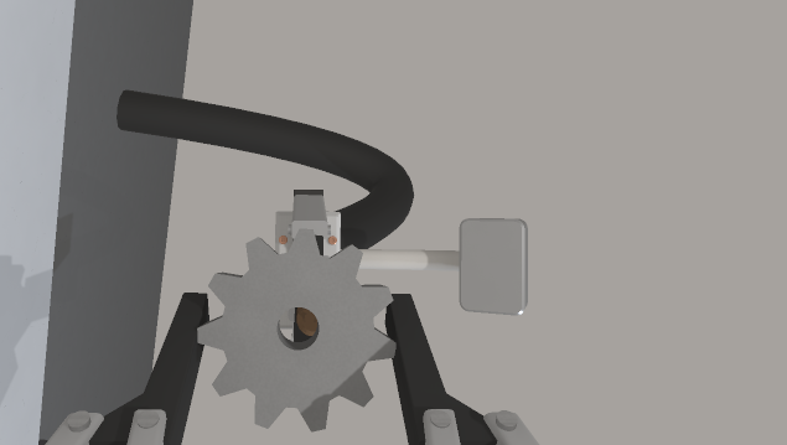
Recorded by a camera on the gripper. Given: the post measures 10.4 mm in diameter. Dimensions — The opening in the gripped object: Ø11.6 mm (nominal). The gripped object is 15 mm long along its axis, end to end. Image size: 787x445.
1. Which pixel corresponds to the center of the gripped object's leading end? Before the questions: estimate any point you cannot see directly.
(298,322)

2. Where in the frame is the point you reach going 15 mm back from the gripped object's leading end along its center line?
(298,328)

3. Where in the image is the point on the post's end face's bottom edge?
(313,331)

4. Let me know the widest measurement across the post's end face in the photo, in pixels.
22 px

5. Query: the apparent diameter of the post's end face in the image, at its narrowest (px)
22 px

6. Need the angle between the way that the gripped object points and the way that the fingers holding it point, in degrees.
34°

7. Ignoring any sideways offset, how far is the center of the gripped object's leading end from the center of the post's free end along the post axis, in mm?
Hard to tell from nearly end-on: probably 0 to 6 mm. A side view would help.

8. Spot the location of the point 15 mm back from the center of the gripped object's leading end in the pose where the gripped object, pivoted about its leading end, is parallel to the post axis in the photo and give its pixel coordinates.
(298,333)

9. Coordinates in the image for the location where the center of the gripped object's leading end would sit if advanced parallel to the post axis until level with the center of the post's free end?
(298,320)

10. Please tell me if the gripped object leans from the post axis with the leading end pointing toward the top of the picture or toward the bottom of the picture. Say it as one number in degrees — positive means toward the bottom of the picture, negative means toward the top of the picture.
5

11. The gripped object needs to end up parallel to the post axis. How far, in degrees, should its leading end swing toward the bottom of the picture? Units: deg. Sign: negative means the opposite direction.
-5

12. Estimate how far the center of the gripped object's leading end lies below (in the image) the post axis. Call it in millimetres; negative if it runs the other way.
0.1

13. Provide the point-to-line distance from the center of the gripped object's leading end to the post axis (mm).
4.7 mm
